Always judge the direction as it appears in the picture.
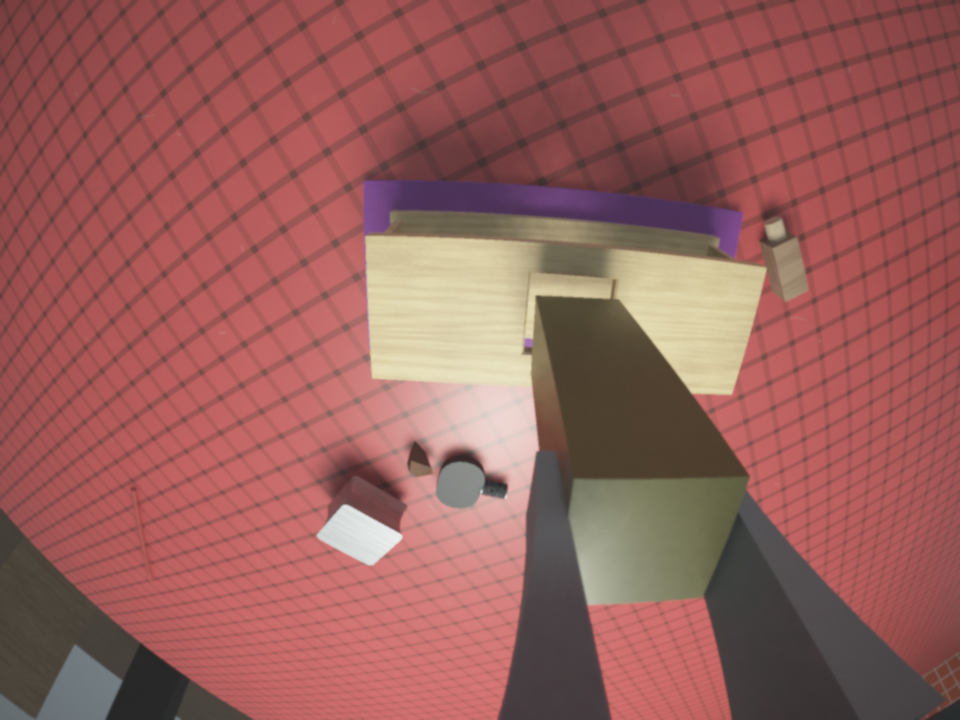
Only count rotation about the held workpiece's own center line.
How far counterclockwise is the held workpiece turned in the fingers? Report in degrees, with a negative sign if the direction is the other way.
2
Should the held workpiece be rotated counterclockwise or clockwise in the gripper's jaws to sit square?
Clockwise
